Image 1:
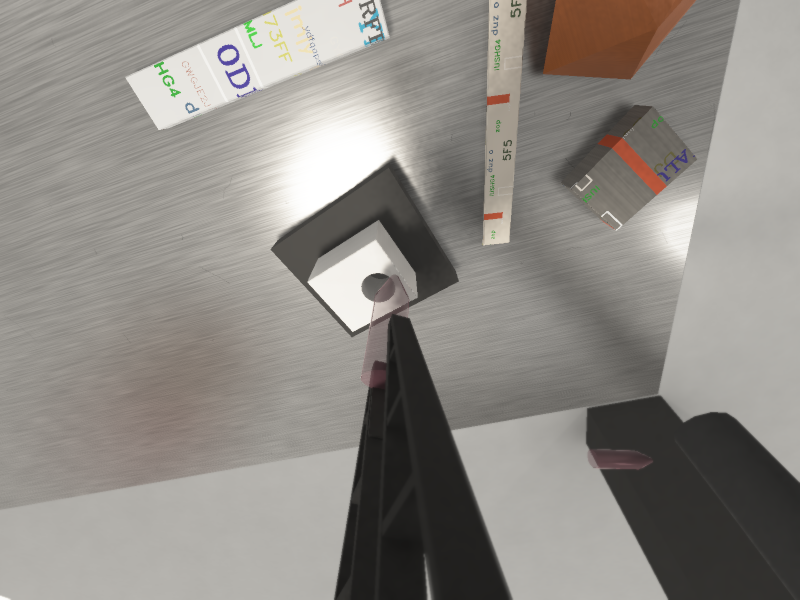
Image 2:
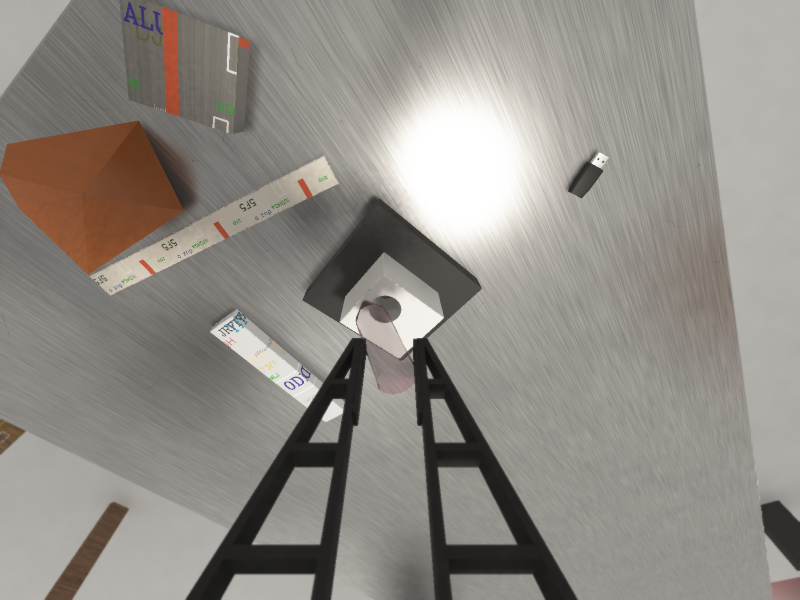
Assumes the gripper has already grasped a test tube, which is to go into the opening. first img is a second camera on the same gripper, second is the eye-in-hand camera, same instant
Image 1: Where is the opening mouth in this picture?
[378, 288]

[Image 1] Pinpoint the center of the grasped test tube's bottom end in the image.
[394, 277]

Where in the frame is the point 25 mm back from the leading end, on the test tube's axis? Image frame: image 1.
[390, 312]

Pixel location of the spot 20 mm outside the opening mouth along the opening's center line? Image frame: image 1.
[376, 308]

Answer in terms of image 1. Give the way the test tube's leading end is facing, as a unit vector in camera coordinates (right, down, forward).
[0.08, -0.75, 0.65]

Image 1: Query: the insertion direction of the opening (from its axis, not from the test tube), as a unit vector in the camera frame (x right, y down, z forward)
[0.00, -0.55, 0.83]

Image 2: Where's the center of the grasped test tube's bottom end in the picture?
[365, 303]

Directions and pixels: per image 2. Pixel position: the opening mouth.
[385, 309]

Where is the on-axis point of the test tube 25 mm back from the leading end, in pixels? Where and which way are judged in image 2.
[376, 328]

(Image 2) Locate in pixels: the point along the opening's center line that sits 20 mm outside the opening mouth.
[384, 330]

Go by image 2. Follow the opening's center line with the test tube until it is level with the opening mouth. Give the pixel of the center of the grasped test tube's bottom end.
[365, 300]

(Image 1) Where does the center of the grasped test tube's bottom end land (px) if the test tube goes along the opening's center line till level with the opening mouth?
[394, 274]

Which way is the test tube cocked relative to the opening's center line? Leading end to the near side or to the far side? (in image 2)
far side

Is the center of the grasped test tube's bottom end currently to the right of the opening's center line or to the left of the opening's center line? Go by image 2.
left

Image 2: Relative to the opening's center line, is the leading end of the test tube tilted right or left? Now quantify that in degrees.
16° left

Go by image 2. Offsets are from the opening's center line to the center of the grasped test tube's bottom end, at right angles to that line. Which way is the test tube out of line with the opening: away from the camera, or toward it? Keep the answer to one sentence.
It is out of line toward the camera.

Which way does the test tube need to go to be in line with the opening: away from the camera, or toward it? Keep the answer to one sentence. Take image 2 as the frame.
It needs to go away from the camera.
